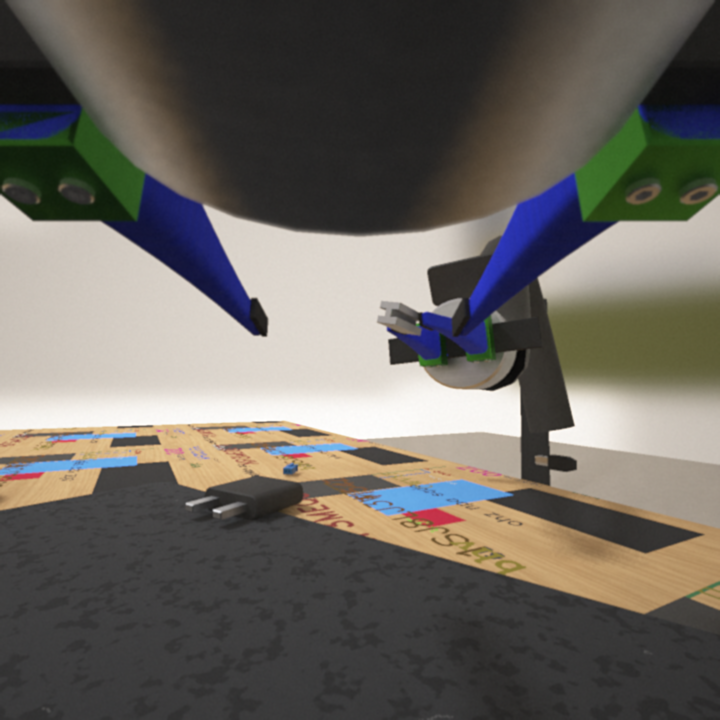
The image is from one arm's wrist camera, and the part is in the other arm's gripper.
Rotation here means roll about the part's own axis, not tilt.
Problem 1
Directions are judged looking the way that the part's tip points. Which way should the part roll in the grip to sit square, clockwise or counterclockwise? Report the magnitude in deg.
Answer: Clockwise, 16°
